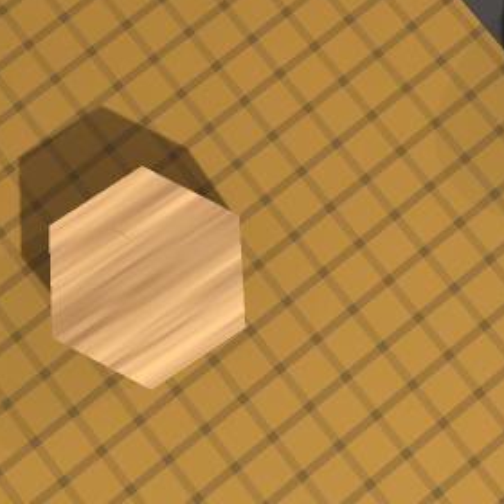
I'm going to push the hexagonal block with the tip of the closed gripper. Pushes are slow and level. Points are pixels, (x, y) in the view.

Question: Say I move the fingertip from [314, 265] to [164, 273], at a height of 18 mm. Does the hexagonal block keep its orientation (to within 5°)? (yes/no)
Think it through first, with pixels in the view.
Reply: In the view, it goes mostly left.
The center of mass is at [152, 273].
The push's line passes through the center of mass.
Pushing left, through the center of mass, slides it with almost no turn.
Answer: yes
